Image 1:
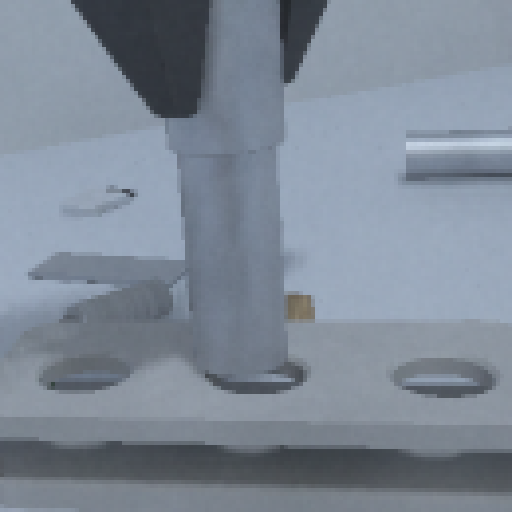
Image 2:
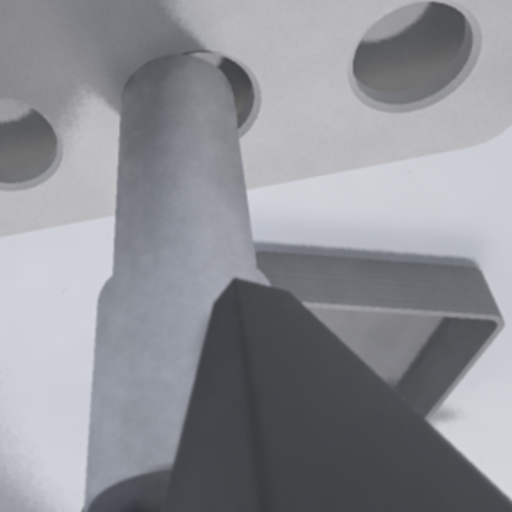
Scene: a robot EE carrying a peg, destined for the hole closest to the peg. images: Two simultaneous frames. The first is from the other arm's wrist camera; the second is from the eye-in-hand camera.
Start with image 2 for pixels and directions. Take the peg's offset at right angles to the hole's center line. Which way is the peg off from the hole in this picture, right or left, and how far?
Left, 5 mm

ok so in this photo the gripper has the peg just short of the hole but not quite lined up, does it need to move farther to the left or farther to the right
farther to the right

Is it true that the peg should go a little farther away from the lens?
Yes

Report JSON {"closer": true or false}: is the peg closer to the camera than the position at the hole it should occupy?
{"closer": true}

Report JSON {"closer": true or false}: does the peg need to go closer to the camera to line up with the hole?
{"closer": false}
